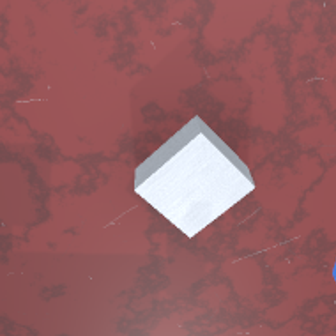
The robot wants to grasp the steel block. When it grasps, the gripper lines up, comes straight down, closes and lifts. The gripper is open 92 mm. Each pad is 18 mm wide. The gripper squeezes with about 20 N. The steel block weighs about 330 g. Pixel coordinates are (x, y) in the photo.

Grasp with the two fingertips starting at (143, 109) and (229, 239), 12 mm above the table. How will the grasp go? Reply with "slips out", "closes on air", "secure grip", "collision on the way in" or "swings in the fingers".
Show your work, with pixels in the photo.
Way in: clear.
The fingers overlap it by 11 mm from their tips.
Width at the pads: 46 mm
Once gripped, the pads press on it about 10° from head-on.
Weight: about 330 g
Center of mass: (193, 177), 2 mm horizontally from the middle of where it's gripped
The pads can hold that.
Answer: secure grip
